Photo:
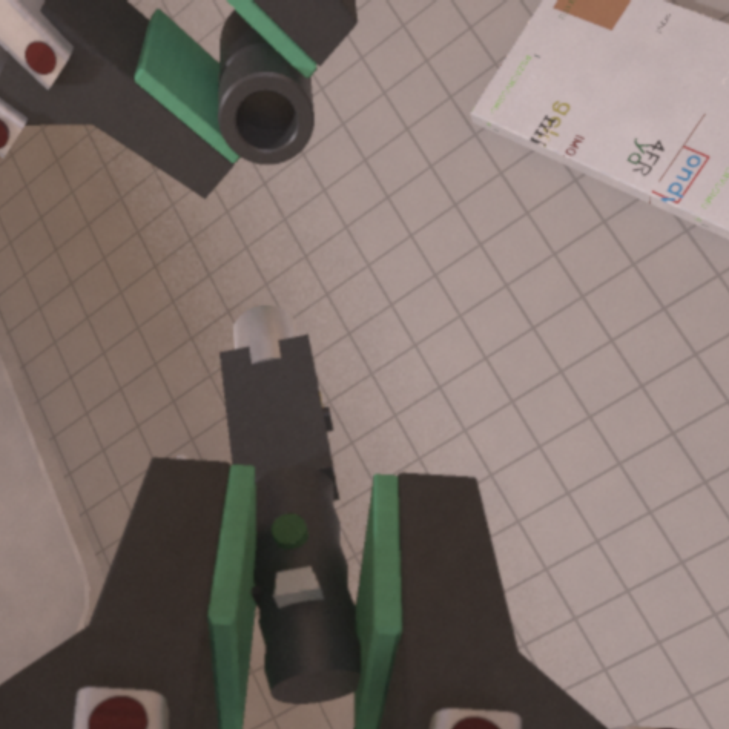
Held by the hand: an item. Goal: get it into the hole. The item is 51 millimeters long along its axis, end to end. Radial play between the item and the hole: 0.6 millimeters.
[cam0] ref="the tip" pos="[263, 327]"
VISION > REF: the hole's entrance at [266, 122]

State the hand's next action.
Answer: Tilt the item's back end 5.3° left and 3.1° closer to the camera, pivoting on its tip. Move the item 1.3 mm right and 4.2 mm closer to the camera. Then slide it straight in.
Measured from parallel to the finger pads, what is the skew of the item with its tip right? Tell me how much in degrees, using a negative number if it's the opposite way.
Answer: -11.0
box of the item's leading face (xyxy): [234, 305, 293, 347]
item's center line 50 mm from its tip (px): [316, 676]
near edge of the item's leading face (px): [263, 305]
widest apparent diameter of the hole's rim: 61 px
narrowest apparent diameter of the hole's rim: 58 px
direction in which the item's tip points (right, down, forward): [-0.14, -0.87, 0.48]
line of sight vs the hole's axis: 30.8°
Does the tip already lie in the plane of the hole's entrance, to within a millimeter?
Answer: no
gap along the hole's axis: 41.0 mm
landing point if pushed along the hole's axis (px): [259, 147]
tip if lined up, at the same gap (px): [272, 302]
